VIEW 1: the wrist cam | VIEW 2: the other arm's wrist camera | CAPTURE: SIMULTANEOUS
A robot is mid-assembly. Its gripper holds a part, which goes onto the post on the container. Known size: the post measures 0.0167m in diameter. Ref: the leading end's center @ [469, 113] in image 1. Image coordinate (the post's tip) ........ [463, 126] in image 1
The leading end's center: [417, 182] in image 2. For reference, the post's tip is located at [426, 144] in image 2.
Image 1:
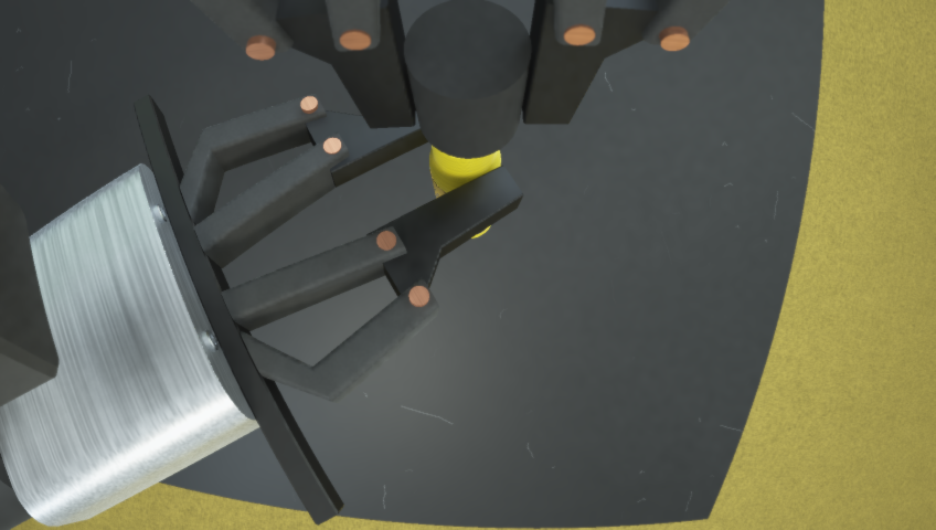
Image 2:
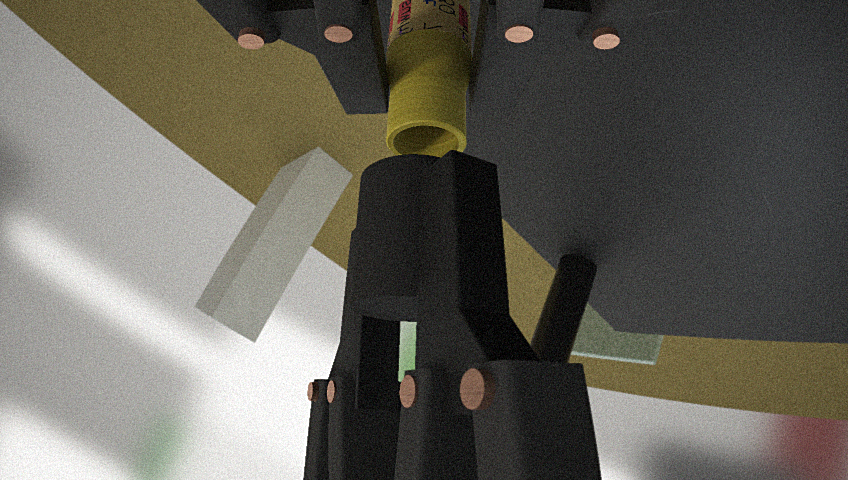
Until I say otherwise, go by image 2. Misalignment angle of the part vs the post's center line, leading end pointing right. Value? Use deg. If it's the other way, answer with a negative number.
0

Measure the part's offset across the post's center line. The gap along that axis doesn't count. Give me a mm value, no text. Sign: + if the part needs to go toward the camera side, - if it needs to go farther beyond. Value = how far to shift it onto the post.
0.8

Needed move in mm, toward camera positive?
0.8 mm
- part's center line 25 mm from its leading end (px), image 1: [467, 48]
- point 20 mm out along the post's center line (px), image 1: [461, 82]
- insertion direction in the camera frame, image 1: [0.00, 0.20, 0.98]
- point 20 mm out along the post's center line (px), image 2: [423, 234]
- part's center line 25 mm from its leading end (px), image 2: [412, 306]
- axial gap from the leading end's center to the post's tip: 8.6 mm
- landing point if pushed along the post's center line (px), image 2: [418, 145]
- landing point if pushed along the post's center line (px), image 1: [469, 130]
